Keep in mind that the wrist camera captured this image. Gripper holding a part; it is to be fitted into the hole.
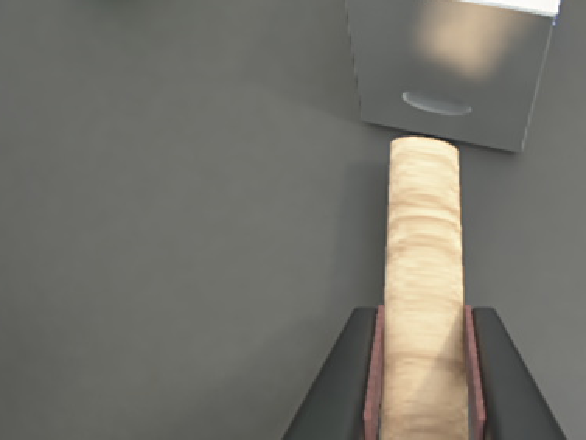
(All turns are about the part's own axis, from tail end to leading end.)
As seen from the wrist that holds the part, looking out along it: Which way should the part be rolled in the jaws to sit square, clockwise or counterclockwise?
Counterclockwise

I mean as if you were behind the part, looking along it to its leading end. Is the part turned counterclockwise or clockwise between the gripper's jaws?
Clockwise

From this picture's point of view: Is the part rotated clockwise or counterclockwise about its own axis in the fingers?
Clockwise
